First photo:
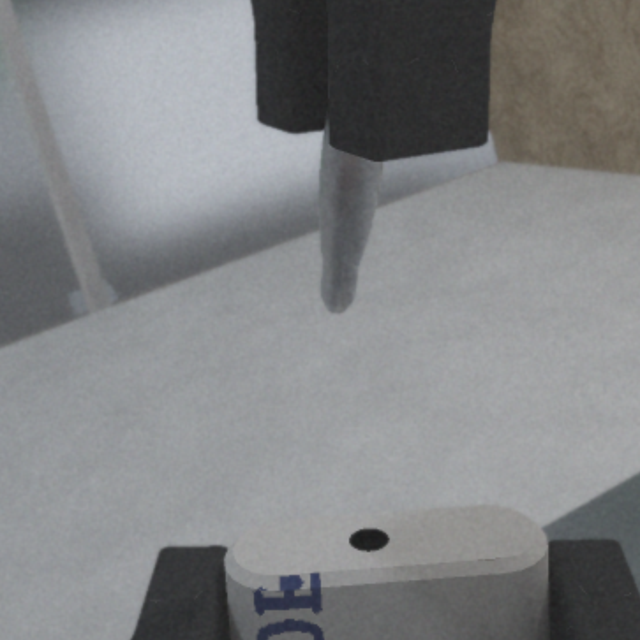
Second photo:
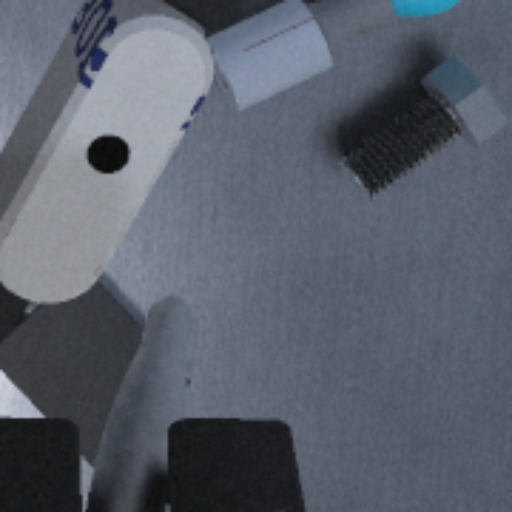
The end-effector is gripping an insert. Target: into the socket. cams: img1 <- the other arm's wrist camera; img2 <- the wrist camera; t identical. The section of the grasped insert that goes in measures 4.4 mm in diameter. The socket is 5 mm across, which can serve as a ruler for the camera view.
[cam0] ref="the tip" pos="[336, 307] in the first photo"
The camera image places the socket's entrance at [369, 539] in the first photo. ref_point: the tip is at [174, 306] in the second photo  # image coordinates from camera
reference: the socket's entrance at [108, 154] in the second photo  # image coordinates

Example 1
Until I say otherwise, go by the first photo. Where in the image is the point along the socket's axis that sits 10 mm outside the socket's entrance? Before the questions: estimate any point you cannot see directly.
[365, 464]
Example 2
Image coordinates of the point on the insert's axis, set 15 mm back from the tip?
[348, 198]
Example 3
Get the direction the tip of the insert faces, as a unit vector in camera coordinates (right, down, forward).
[-0.09, 0.92, 0.37]
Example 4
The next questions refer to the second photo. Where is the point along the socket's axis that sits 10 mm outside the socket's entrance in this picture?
[116, 202]
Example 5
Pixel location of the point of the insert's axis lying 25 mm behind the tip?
[127, 499]
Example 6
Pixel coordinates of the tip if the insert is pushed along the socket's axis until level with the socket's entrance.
[141, 148]
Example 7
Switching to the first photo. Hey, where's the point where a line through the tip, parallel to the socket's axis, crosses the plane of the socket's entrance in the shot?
[348, 527]
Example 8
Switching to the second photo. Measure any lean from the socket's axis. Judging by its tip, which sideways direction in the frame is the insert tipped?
Right
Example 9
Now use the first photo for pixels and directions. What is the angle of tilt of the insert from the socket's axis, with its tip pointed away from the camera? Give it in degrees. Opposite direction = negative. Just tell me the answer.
14
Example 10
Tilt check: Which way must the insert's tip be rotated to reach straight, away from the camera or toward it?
The tip must be rotated 14° toward the camera.
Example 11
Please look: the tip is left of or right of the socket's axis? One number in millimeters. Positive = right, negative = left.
-2.5
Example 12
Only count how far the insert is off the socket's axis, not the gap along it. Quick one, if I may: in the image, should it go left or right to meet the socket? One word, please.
right
